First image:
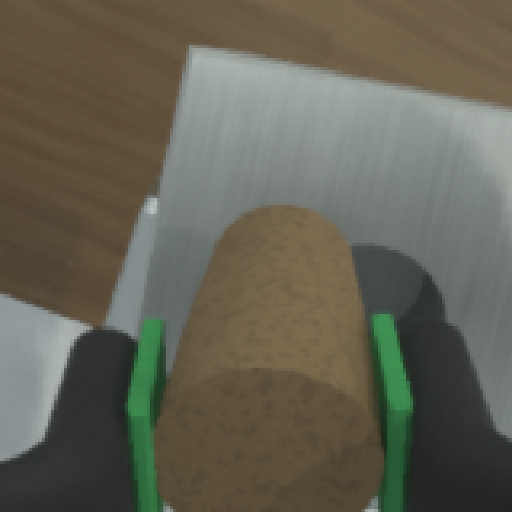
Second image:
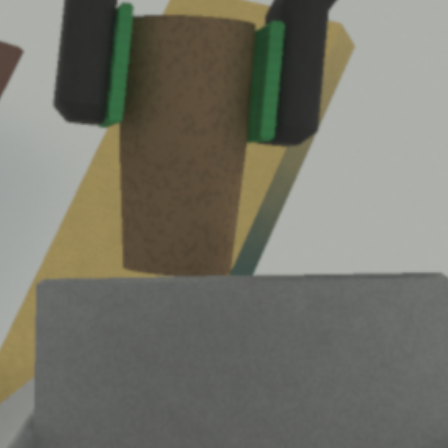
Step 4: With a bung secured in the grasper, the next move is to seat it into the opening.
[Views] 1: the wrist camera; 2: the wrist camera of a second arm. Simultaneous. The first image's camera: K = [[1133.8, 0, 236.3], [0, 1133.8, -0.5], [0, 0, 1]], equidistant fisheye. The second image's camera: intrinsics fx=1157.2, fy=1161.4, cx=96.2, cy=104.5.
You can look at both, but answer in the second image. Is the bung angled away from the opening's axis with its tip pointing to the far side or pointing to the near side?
Far side
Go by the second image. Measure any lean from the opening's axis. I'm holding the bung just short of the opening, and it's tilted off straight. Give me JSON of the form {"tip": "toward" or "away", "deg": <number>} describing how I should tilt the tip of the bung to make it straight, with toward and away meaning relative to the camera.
{"tip": "toward", "deg": 17}
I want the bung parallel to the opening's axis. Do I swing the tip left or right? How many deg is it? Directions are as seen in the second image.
5 degrees right
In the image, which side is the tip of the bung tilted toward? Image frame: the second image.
Left
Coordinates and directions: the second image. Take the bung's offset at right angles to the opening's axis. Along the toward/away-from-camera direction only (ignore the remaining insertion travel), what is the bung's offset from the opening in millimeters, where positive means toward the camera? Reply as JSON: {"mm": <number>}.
{"mm": -5}
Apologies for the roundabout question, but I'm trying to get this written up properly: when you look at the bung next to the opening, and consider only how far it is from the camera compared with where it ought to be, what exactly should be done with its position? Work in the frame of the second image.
Move it closer to the camera
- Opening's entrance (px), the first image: (364, 324)
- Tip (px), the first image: (282, 267)
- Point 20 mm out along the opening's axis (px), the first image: (368, 374)
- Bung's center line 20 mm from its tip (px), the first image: (273, 372)
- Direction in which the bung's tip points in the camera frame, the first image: [0.07, -0.25, 0.97]
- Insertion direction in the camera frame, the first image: [0.10, 0.05, 0.99]
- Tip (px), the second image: (176, 270)
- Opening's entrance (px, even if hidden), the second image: (254, 304)
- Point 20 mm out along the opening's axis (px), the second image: (247, 154)
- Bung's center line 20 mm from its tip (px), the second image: (183, 121)
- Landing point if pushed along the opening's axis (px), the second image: (177, 312)
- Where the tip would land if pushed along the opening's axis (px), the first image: (285, 258)
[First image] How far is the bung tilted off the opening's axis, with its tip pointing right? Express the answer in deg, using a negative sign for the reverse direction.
-1
